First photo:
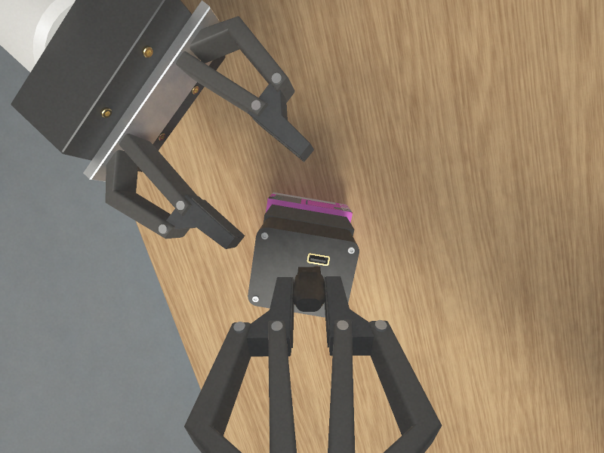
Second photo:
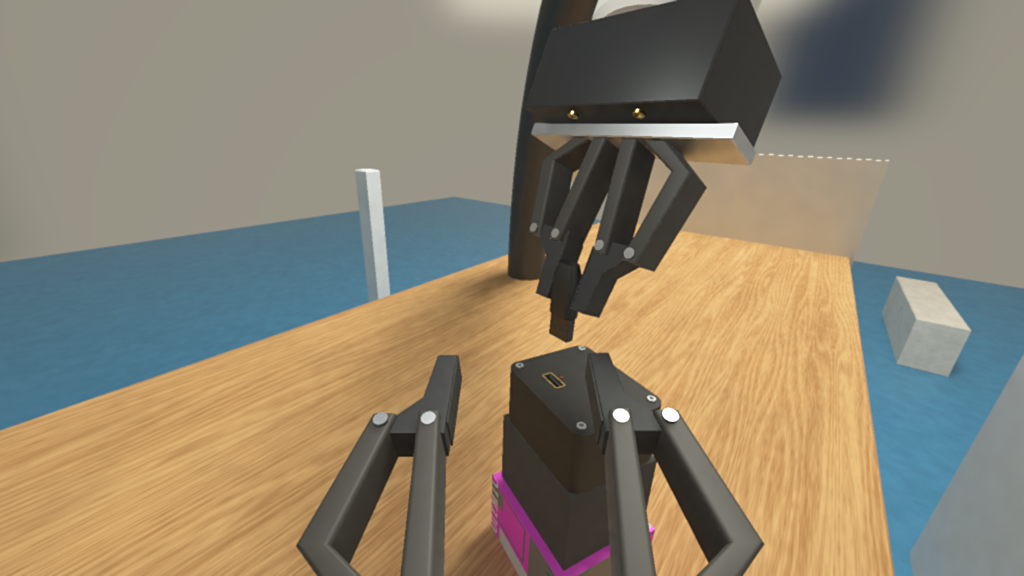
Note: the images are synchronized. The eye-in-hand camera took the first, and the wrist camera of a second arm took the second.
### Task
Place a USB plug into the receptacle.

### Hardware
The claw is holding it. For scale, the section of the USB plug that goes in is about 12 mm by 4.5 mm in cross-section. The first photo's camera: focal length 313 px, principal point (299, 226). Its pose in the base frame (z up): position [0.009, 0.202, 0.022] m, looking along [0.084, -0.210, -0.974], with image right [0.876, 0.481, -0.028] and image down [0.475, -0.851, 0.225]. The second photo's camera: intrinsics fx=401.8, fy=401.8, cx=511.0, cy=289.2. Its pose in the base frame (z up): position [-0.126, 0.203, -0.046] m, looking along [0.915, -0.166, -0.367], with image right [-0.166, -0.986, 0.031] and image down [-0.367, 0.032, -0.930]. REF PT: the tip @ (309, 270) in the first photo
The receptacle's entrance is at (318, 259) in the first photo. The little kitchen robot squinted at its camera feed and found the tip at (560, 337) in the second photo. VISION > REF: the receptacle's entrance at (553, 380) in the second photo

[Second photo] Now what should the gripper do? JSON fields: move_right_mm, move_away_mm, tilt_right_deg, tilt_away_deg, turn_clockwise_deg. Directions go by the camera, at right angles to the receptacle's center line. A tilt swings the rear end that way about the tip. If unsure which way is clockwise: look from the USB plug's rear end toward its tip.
{"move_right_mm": -1.6, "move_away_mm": 6.8, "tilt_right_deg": -2, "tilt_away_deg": -1, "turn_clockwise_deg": 11}
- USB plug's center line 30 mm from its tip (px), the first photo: (308, 296)
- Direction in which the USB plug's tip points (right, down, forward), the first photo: [0.04, -0.26, 0.97]
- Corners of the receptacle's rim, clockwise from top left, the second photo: (543, 375), (550, 373), (564, 385), (556, 387)
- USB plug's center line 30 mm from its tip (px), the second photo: (567, 278)
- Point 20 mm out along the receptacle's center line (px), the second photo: (556, 346)
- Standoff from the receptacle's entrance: 0.0293 m
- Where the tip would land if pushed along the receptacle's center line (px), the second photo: (556, 388)
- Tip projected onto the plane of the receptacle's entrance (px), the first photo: (309, 253)
